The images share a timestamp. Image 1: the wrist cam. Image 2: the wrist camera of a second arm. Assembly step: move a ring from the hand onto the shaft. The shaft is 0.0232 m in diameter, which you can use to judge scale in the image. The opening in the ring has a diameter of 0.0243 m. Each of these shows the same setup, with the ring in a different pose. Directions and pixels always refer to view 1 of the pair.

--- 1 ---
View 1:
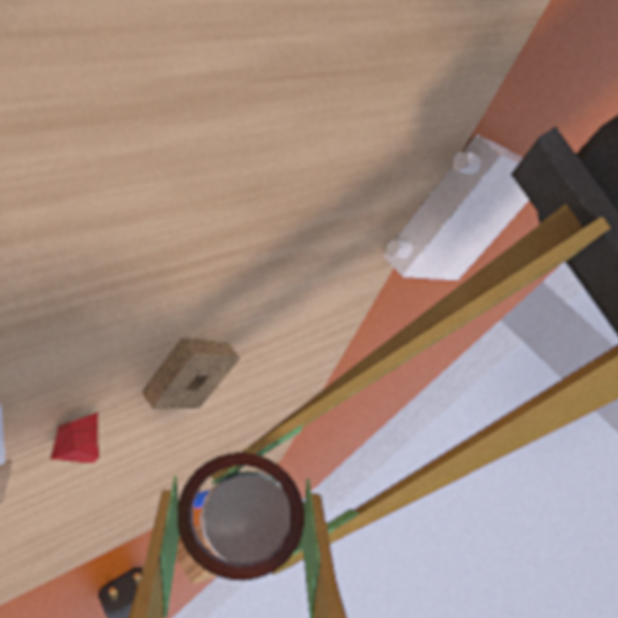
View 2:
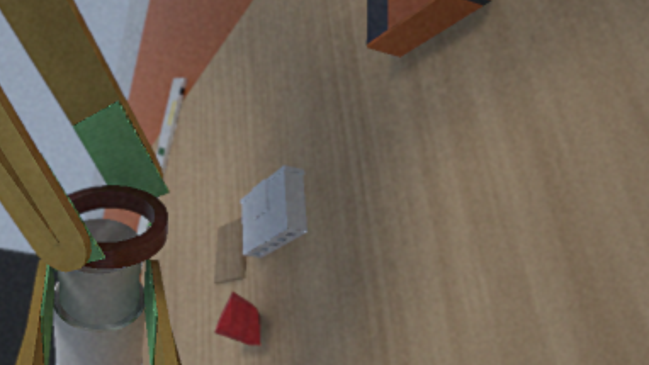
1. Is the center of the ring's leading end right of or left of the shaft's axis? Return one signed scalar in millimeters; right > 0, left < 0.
-2.0

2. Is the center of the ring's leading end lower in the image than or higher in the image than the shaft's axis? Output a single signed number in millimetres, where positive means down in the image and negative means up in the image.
-1.7
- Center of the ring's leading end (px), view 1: (241, 514)
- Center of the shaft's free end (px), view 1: (248, 520)
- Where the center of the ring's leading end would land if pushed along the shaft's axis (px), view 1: (241, 513)
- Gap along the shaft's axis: 3.3 mm

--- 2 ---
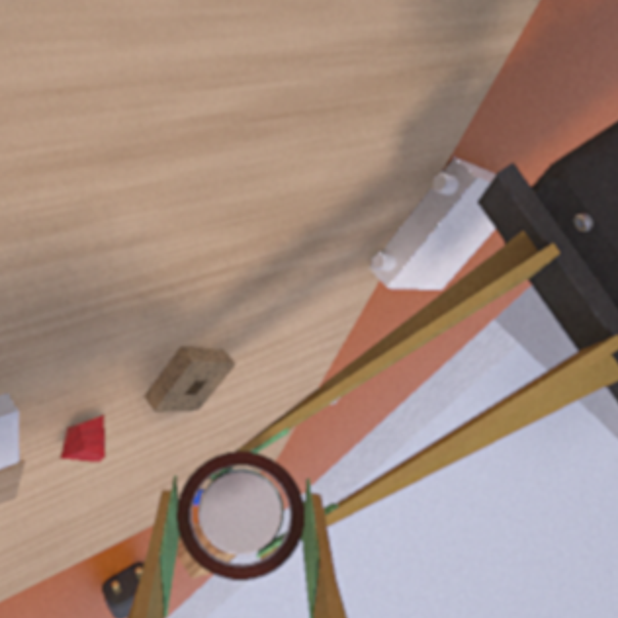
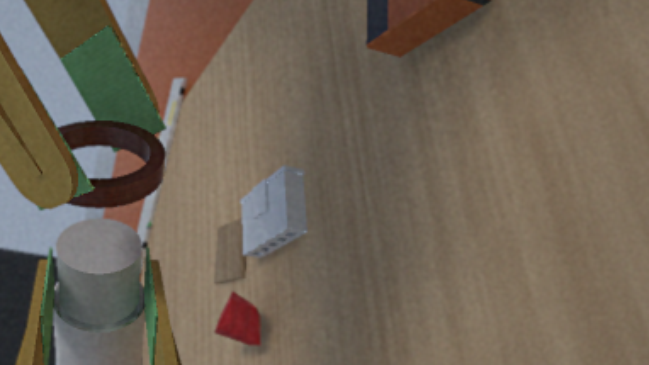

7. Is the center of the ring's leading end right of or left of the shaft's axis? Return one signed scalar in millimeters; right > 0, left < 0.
0.0

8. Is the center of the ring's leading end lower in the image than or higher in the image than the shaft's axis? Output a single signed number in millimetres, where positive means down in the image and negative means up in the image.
0.0
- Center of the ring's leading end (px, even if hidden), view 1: (240, 514)
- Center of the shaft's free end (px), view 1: (240, 512)
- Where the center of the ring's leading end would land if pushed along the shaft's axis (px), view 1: (240, 512)
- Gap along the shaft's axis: 23.1 mm

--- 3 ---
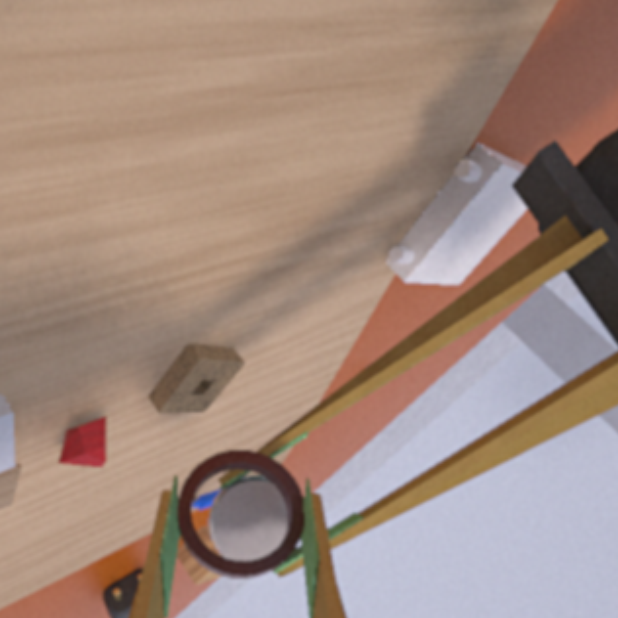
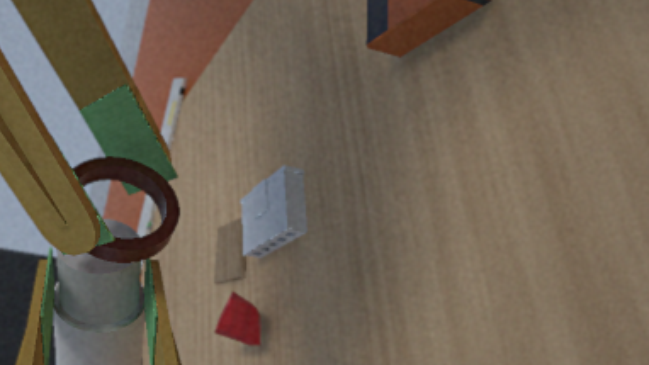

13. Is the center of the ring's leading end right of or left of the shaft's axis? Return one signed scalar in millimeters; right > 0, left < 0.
-4.4

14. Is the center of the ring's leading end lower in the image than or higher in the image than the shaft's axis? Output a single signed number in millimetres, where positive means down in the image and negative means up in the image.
-2.5
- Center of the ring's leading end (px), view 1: (239, 516)
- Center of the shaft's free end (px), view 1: (256, 524)
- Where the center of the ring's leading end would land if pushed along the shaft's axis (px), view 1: (239, 515)
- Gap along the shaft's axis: 8.3 mm

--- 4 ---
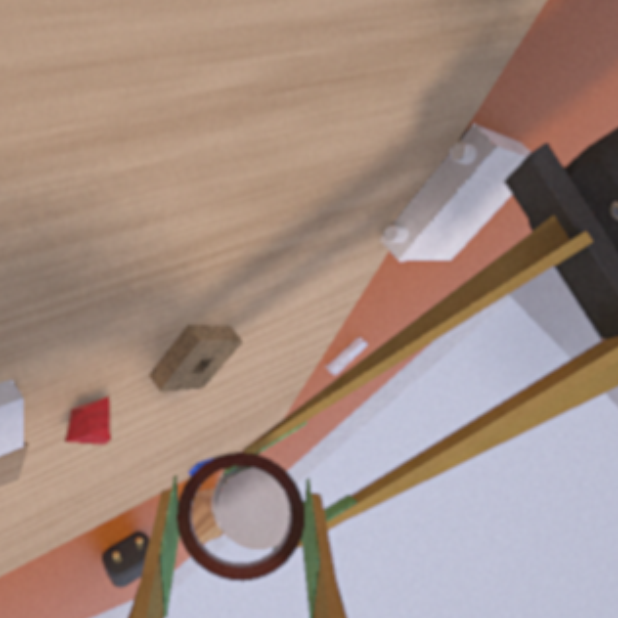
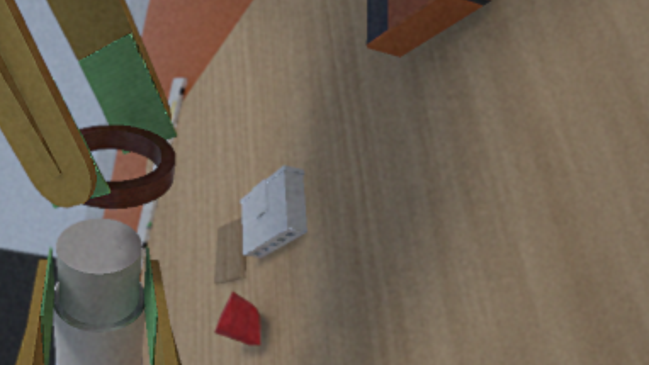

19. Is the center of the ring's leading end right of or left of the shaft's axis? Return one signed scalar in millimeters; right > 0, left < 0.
-5.3

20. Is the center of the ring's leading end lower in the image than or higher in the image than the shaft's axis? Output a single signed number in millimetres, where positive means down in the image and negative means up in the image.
-0.5
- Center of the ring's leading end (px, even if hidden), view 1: (240, 514)
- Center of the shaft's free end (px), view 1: (258, 509)
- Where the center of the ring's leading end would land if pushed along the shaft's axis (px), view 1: (239, 507)
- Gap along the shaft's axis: 19.8 mm

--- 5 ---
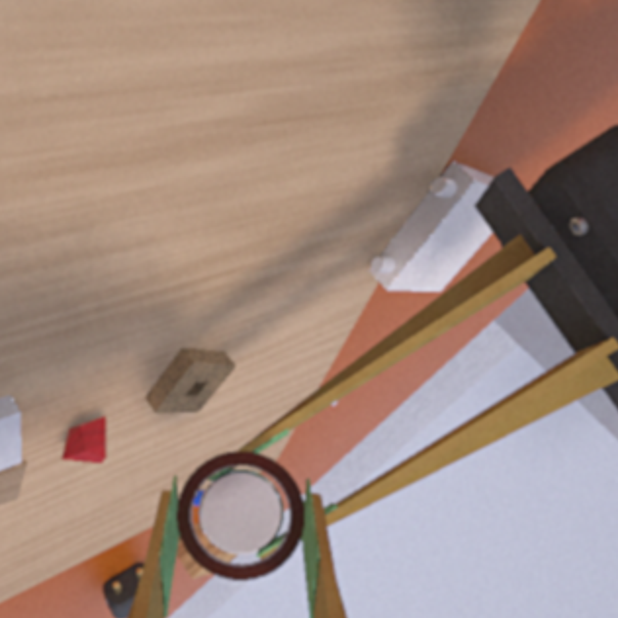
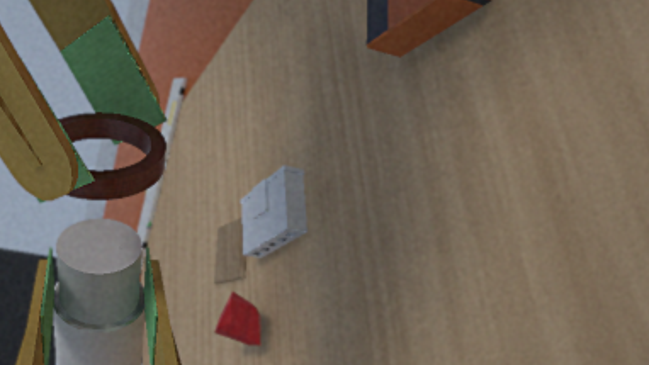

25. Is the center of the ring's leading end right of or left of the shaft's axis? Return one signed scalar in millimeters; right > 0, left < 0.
0.0

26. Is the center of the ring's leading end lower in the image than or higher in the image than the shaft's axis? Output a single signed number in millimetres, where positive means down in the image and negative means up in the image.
0.0
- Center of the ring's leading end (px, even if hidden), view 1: (240, 514)
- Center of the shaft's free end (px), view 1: (241, 512)
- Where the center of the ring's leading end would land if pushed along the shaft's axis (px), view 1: (241, 512)
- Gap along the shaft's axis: 25.3 mm
